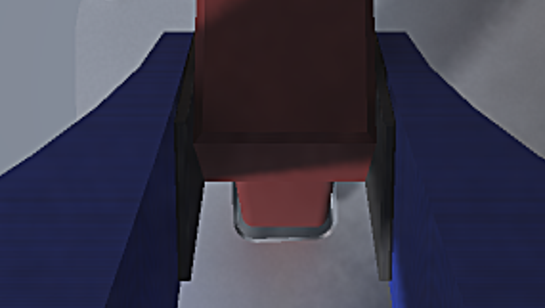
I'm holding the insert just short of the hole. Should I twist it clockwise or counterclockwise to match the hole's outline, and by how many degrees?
Counterclockwise, 3 degrees.
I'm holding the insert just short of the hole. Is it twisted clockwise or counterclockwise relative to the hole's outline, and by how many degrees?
Clockwise, 3 degrees.
